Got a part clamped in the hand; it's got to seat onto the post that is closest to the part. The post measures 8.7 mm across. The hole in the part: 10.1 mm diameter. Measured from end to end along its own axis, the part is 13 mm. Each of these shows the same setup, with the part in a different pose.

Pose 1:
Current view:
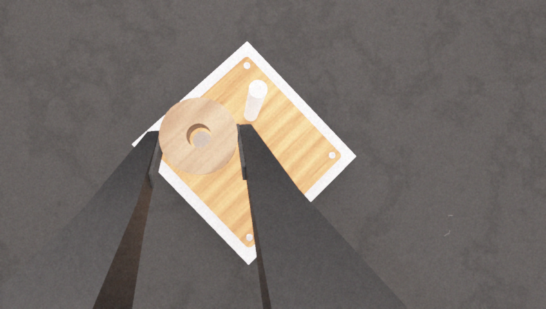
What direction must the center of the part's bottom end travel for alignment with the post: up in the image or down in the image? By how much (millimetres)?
0 mm
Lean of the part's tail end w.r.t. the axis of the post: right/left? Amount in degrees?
0.0°
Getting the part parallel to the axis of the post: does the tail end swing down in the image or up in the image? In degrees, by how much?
0.0°
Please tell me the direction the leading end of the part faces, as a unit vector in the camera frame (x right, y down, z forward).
[-0.12, 0.08, 0.99]
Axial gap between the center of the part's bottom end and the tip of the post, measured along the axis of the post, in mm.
Unclear when looking along the axis: probably 1 to 19 mm. A side view would settle it.

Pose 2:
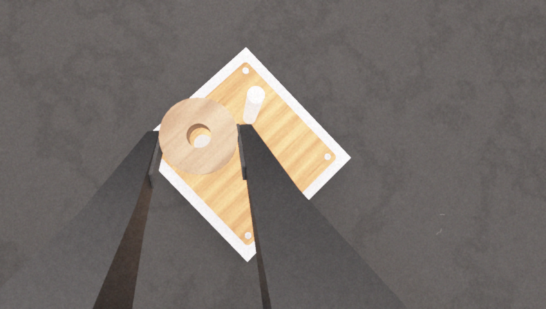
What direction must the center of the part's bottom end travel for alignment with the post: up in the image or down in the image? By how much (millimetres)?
0 mm
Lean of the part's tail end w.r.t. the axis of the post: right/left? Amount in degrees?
0.1° right
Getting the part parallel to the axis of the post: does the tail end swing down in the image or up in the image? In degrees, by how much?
0.0°
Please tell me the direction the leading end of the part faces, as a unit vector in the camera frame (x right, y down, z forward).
[-0.12, 0.08, 0.99]
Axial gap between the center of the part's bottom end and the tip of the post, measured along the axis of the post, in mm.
Unclear when looking along the axis: probably 11 to 30 mm. A side view would settle it.

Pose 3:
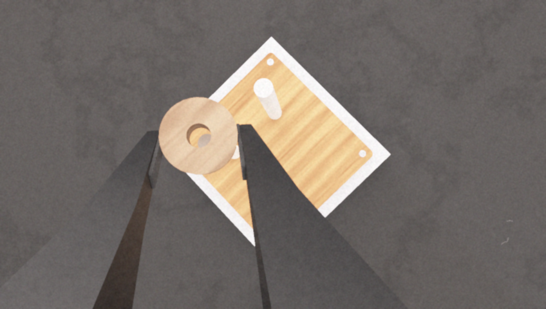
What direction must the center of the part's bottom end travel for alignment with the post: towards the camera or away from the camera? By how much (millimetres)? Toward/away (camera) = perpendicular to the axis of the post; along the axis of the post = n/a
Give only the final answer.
2 mm towards
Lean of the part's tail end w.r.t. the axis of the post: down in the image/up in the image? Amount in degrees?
4.7° up
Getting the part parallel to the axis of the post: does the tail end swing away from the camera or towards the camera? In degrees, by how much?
10.5° away
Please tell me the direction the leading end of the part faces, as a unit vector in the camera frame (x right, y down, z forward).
[-0.12, 0.08, 0.99]
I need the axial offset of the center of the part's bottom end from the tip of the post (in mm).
4

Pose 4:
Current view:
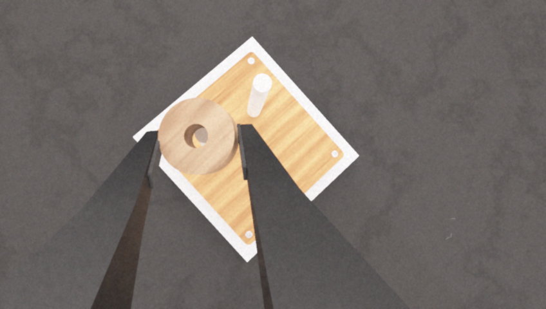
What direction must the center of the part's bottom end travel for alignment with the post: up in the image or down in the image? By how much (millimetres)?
3 mm up
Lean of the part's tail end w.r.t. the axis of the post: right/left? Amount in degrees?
10.1° left
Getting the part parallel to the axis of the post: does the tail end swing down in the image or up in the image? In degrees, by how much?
1.1° up
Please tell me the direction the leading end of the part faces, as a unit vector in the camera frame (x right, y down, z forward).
[0.06, 0.06, 1.00]
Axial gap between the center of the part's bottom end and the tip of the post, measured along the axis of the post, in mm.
Unclear when looking along the axis: probably 0 to 15 mm. A side view would settle it.

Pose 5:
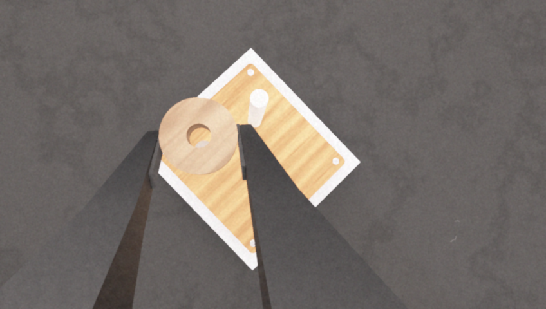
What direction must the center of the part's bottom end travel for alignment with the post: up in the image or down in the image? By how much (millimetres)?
4 mm down
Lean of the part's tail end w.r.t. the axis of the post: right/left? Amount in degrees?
1.7° right
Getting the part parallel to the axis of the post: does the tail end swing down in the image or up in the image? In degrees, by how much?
0.1° down
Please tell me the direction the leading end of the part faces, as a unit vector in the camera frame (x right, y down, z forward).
[-0.12, 0.08, 0.99]
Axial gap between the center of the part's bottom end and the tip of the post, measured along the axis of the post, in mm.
Unclear when looking along the axis: probably 3 to 21 mm. A side view would settle it.

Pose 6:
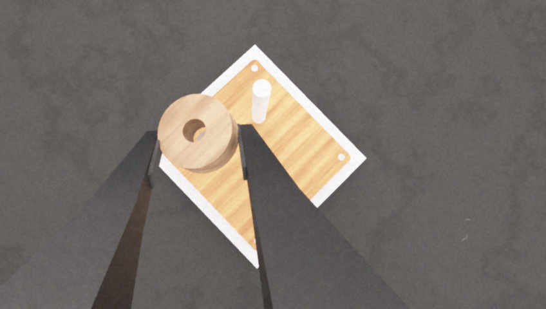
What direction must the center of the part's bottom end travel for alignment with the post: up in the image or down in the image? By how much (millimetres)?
0 mm
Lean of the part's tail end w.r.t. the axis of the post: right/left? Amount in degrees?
12.3° left
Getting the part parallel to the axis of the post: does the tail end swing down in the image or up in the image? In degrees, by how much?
6.5° down
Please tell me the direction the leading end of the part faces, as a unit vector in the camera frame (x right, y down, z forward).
[0.15, 0.21, 0.97]
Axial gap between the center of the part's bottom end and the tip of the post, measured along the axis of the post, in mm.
Unclear when looking along the axis: probably 1 to 19 mm. A side view would settle it.

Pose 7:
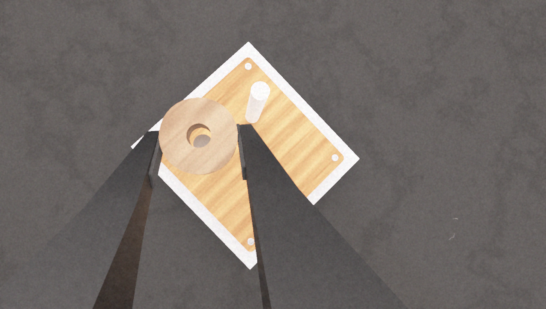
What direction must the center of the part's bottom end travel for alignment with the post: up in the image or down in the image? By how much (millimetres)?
2 mm down
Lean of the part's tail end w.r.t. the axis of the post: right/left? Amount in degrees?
0.0°
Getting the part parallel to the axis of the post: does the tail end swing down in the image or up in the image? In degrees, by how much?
0.0°
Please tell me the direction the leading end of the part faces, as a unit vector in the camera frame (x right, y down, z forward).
[-0.12, 0.08, 0.99]
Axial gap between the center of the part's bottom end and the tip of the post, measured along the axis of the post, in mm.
Unclear when looking along the axis: probably 0 to 14 mm. A side view would settle it.
